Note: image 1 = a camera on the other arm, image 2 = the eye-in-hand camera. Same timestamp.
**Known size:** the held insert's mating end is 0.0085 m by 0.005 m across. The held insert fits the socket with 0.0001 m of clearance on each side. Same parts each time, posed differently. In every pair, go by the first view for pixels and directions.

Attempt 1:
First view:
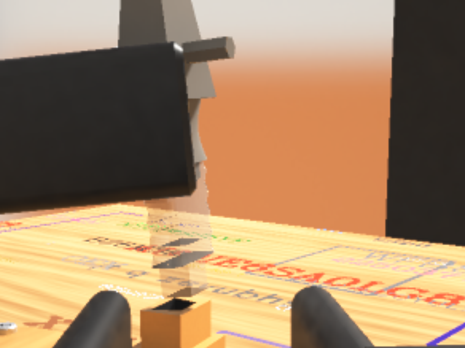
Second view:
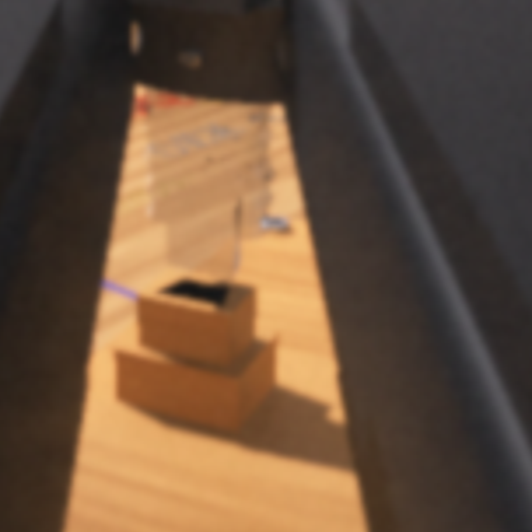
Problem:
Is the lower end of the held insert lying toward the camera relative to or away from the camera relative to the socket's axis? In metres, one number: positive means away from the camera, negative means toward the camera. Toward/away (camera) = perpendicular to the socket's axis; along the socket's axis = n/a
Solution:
-0.002

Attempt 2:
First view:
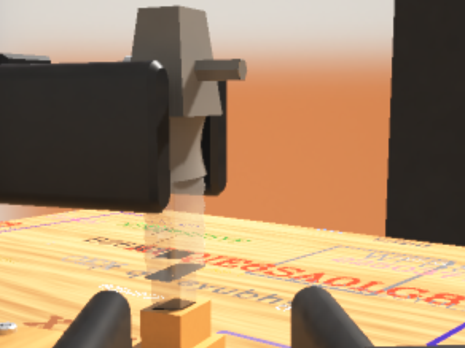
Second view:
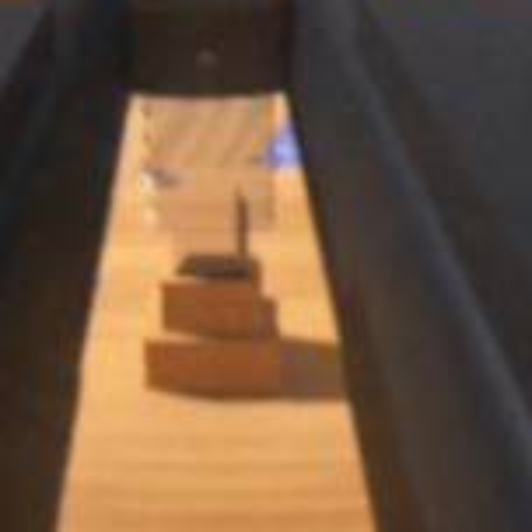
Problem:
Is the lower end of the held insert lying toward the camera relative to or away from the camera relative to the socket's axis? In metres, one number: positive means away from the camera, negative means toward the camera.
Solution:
0.000
